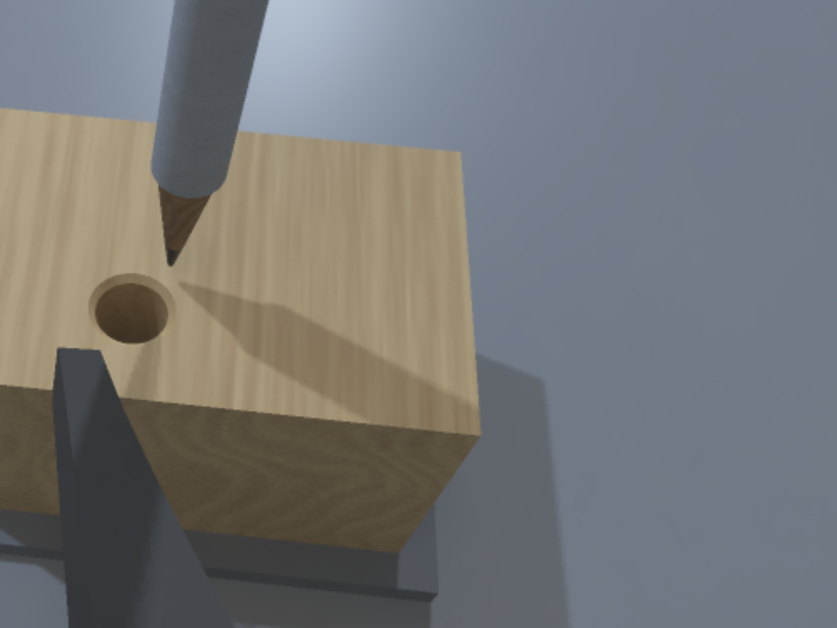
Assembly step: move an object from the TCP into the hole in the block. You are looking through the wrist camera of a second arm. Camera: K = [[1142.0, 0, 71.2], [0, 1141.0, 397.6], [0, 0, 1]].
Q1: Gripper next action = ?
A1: Shift the object 0.5 cm to the left and 0.7 cm toward the viewer. Then slide it straight in.
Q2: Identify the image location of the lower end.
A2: (170, 263)
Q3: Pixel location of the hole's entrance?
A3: (132, 309)
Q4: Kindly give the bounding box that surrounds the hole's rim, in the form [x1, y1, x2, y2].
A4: [95, 279, 168, 340]
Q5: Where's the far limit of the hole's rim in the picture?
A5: (136, 279)
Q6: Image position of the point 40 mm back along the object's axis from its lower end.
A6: (207, 72)
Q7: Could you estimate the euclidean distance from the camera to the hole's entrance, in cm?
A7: 17.1 cm
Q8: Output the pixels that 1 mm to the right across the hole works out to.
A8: 6.7
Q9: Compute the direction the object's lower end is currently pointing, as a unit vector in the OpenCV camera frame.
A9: [-0.03, 0.46, 0.89]
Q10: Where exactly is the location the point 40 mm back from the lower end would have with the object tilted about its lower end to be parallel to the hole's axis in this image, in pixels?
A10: (200, 62)
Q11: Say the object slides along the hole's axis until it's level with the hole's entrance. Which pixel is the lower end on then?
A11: (168, 277)
